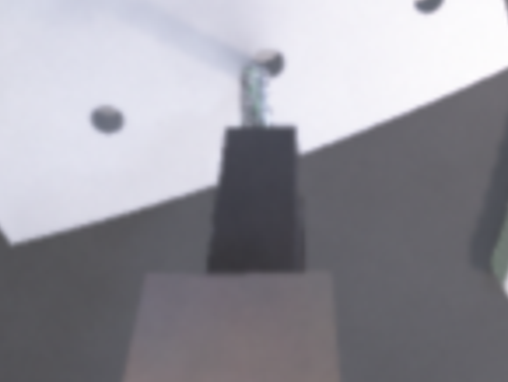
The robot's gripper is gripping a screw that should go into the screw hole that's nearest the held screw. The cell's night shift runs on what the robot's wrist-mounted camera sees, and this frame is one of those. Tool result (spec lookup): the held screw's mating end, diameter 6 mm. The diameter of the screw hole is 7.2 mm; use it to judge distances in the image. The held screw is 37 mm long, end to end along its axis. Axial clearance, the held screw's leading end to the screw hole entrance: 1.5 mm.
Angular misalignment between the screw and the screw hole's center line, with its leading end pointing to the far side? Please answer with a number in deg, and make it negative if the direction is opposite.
-2
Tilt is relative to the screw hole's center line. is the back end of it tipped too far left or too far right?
left
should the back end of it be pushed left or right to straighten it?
right
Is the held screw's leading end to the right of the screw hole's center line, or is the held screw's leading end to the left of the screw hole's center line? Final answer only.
left
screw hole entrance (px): (268, 64)
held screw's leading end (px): (254, 77)
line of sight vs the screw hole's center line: 30°
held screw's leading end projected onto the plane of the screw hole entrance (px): (253, 73)
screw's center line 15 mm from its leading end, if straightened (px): (265, 117)
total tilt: 7°
